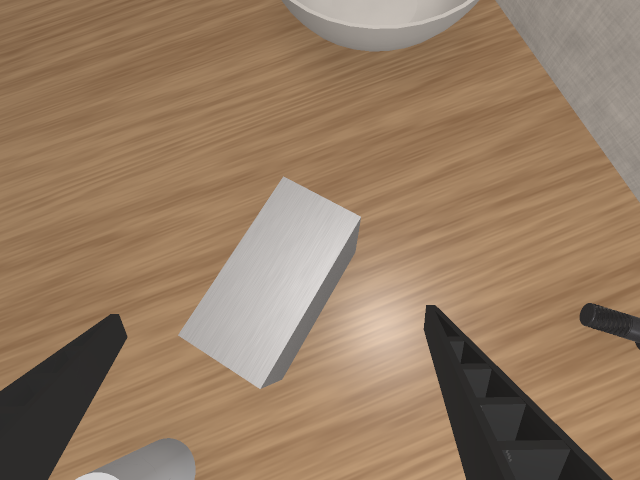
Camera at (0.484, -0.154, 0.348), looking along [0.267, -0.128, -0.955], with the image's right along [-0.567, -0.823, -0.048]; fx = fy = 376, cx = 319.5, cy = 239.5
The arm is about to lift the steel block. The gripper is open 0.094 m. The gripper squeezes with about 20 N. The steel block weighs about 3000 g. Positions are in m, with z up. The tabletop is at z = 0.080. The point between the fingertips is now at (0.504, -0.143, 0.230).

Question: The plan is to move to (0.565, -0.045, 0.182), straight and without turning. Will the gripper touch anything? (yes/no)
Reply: no

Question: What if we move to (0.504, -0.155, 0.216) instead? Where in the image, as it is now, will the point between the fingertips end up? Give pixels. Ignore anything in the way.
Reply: (307, 305)

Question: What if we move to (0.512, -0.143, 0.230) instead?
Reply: (257, 300)
